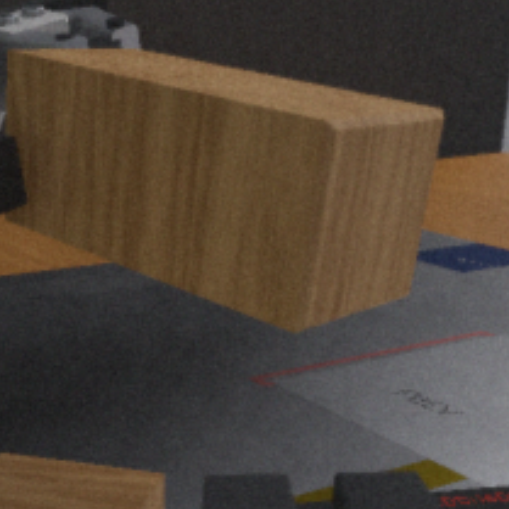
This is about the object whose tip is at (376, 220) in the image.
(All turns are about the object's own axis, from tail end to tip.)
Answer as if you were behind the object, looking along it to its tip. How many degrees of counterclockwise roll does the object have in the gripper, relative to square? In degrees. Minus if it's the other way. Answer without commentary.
14
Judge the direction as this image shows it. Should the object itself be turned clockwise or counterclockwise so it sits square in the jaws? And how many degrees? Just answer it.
counterclockwise, 14°
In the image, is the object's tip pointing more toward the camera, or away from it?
toward
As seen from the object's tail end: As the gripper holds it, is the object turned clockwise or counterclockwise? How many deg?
counterclockwise, 14°
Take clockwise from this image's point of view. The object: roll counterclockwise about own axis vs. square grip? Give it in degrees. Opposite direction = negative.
-14
